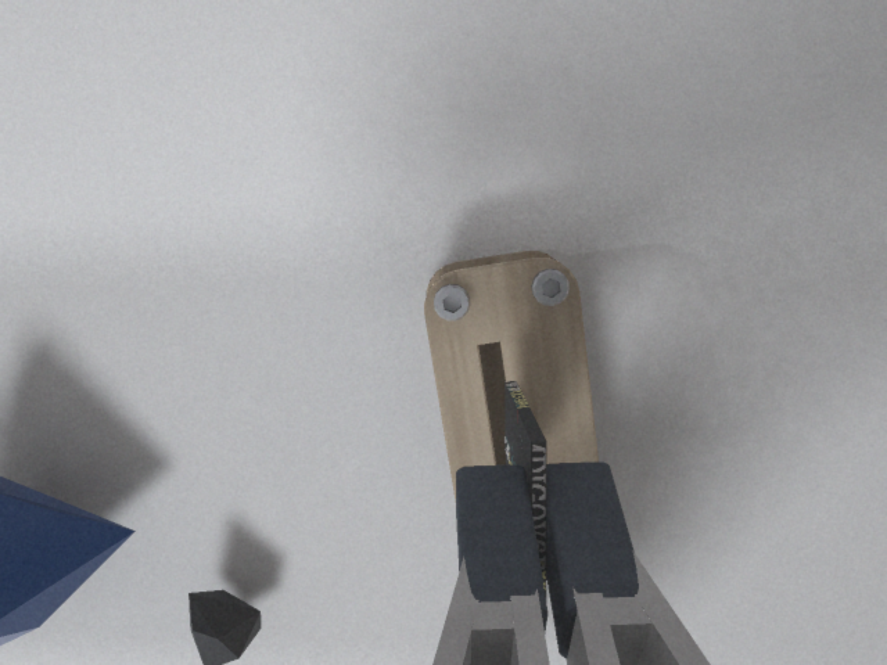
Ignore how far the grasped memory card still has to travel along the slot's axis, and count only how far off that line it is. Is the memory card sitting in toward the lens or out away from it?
out
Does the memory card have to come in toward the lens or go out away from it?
in
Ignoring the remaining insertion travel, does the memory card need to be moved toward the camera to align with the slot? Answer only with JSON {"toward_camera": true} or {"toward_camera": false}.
{"toward_camera": true}
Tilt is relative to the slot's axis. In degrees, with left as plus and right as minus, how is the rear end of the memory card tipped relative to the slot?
-2°
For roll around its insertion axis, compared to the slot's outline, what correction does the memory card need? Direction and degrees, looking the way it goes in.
Counterclockwise 7°
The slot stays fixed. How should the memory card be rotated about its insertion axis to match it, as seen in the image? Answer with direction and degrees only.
counterclockwise 7 degrees
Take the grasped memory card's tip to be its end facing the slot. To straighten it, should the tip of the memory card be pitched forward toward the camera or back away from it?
The tip should be pitched forward toward the camera.
